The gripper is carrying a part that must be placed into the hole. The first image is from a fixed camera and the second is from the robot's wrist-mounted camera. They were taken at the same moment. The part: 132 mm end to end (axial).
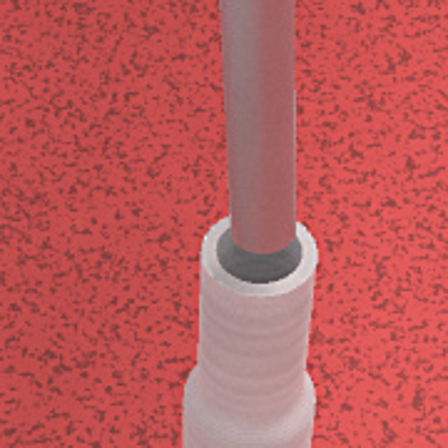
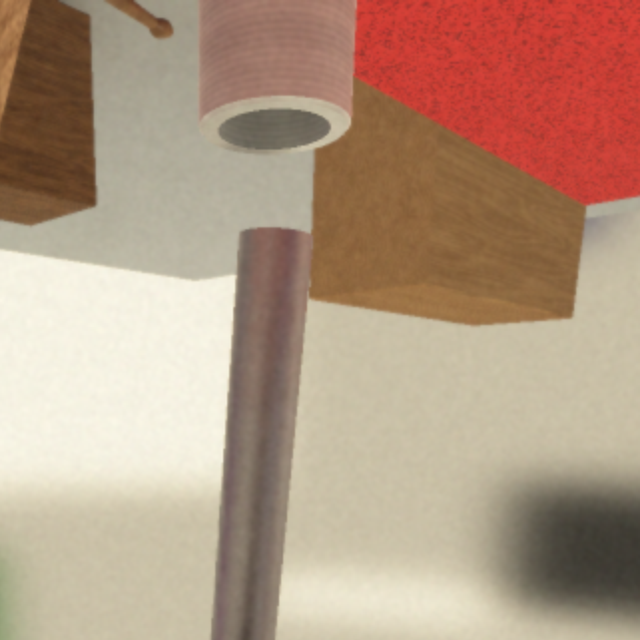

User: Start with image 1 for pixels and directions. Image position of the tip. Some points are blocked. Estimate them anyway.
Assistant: (263, 229)

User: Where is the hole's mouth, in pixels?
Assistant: (259, 250)

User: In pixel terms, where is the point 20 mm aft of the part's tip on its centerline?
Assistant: (260, 125)

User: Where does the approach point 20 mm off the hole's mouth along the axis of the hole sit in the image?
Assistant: (265, 154)

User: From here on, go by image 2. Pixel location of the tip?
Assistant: (276, 236)

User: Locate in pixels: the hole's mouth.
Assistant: (274, 130)

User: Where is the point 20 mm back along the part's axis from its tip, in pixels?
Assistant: (262, 402)

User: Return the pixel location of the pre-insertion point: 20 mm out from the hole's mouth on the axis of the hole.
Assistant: (270, 317)

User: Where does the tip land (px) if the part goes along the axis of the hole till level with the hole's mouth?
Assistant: (278, 145)

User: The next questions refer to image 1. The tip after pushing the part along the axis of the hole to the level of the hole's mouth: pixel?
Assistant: (260, 276)

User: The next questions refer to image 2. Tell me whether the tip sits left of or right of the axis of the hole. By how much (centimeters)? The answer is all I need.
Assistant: 0.1 cm right

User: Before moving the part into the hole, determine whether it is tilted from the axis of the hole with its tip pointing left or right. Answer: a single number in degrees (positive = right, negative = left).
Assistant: 4

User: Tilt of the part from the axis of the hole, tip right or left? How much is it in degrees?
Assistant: 4° right

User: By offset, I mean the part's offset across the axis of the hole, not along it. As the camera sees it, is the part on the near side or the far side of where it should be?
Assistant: the far side

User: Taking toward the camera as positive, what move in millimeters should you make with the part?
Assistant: 5 mm
